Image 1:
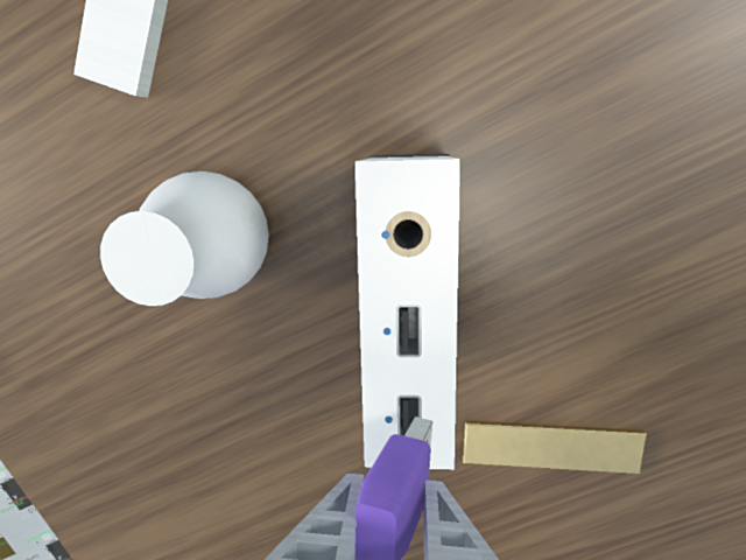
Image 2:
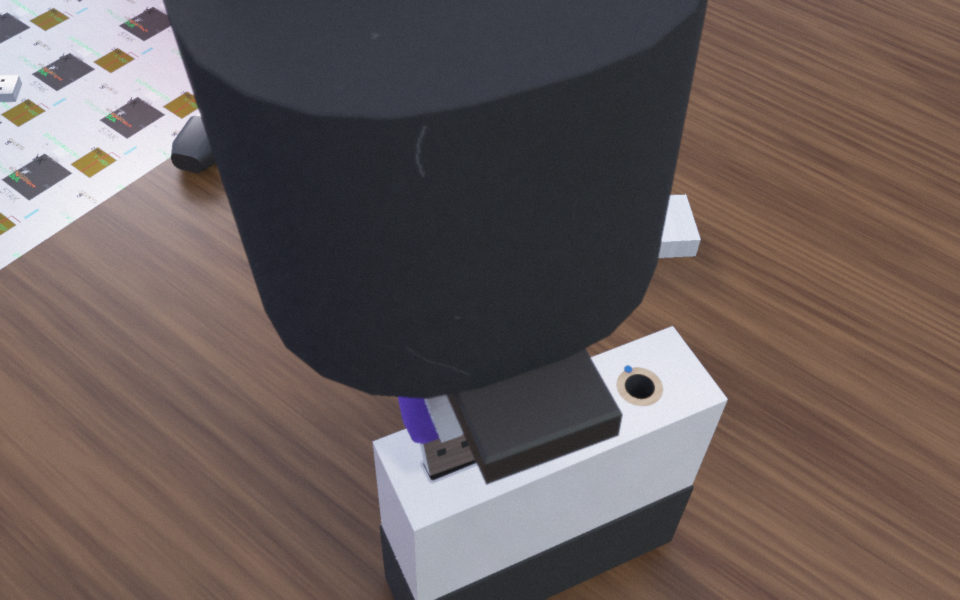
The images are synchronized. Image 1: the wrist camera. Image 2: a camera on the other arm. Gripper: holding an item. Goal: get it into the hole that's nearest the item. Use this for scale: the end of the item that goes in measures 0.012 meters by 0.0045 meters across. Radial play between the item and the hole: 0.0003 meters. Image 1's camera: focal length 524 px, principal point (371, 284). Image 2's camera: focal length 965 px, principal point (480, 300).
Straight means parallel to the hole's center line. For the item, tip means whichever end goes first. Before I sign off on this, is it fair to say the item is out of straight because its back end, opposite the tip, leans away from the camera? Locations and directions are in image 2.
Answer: Yes

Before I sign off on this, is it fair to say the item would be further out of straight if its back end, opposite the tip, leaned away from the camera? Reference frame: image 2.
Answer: Yes

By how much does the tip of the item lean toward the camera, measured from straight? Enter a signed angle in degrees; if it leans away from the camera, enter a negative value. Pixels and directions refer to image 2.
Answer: 13.6°

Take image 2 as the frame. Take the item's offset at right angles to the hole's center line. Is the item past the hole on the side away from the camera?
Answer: No

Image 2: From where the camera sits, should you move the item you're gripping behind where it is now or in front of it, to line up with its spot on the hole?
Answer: Behind

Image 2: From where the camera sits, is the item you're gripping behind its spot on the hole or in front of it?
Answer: In front

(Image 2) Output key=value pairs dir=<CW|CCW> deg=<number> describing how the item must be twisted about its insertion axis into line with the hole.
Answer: dir=CCW deg=3.9

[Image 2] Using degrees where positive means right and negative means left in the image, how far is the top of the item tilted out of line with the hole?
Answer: -7.7°

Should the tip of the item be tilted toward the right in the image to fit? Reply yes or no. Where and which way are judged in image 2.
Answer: no
